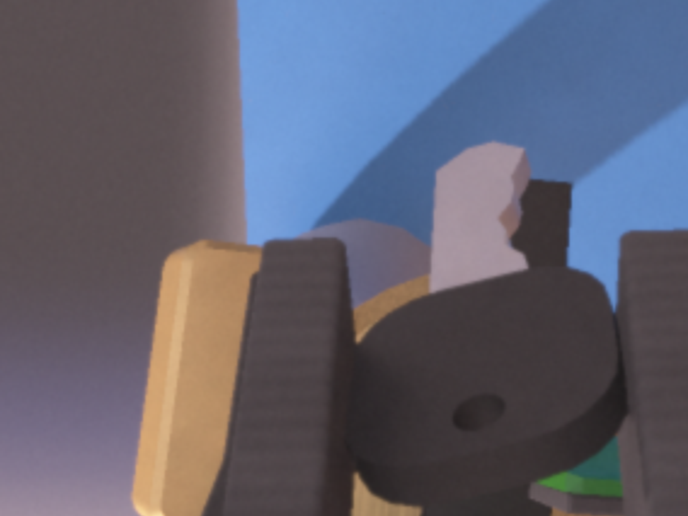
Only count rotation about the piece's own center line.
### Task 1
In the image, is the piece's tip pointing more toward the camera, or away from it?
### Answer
away
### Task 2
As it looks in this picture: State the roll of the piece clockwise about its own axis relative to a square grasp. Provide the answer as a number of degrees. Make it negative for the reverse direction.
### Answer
-14.9
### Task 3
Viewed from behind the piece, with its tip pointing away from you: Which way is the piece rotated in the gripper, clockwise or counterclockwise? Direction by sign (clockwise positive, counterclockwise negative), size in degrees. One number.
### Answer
-14.9
